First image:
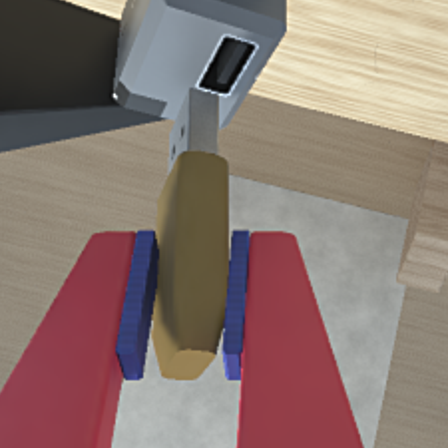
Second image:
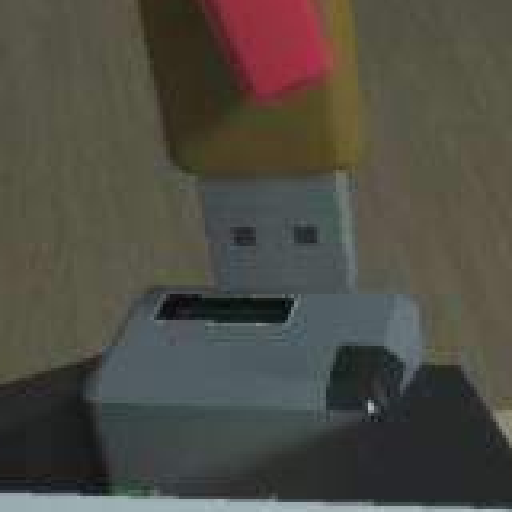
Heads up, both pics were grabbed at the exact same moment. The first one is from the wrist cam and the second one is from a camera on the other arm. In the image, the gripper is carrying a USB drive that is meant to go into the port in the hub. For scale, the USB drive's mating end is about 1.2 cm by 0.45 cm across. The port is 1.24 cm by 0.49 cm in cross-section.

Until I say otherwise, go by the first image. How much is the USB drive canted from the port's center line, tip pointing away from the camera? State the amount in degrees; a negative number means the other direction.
1
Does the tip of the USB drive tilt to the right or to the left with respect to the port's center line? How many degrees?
left, 1°
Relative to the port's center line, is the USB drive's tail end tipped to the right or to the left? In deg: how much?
right, 1°
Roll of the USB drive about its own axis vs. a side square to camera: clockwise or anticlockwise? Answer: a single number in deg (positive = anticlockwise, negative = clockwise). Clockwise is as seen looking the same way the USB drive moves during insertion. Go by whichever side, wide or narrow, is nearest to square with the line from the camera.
-15
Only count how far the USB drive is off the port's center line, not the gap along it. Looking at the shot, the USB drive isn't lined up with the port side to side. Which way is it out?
Left
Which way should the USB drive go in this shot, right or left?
It should go right.
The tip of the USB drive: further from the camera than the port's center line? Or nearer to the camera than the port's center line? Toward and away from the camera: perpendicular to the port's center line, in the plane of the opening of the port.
further
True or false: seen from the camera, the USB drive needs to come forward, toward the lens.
True
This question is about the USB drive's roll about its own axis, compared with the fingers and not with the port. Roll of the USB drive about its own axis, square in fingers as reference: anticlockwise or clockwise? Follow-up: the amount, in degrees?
clockwise, 23°
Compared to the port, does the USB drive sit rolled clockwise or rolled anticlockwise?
anticlockwise
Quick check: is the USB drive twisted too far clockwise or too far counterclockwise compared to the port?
counterclockwise
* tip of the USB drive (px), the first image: (193, 113)
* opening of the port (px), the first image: (226, 66)
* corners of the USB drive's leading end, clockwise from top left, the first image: (189, 86), (219, 92), (197, 139), (169, 133)
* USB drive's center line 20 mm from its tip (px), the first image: (190, 228)
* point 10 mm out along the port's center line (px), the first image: (224, 122)
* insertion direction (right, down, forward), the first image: [-0.02, -0.91, 0.41]
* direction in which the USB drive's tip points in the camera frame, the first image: [-0.04, -0.90, 0.43]
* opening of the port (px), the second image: (225, 309)
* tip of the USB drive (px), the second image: (288, 282)
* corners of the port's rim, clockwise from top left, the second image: (167, 294), (296, 298), (286, 325), (152, 320)
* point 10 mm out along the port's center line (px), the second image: (210, 212)
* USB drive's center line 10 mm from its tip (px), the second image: (272, 179)
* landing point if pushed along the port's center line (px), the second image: (293, 326)
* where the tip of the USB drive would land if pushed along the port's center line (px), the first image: (194, 89)
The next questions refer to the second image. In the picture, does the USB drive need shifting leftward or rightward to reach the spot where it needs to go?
It needs shifting leftward.
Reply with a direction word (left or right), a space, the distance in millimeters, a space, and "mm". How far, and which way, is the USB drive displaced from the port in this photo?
right 6 mm
